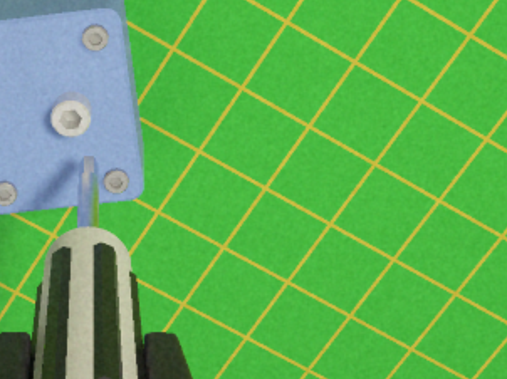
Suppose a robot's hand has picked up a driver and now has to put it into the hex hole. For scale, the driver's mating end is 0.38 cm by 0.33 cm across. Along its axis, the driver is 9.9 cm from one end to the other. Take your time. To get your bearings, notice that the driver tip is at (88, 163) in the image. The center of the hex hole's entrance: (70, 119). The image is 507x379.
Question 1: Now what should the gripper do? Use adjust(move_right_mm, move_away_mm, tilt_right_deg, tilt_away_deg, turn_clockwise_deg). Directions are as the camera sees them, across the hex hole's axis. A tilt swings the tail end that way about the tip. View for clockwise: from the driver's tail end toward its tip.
adjust(-4.7, -6.1, -2, 6, -8)

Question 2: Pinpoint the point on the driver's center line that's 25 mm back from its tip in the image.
(88, 210)

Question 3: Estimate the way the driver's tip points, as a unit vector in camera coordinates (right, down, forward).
[-0.03, -0.25, 0.97]

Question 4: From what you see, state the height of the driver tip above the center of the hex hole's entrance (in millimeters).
6.4

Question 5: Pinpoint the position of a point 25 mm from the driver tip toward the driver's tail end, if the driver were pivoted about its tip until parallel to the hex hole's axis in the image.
(82, 222)

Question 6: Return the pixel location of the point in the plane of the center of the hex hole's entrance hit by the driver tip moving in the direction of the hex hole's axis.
(90, 150)

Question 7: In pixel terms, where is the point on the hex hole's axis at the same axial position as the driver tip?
(68, 132)
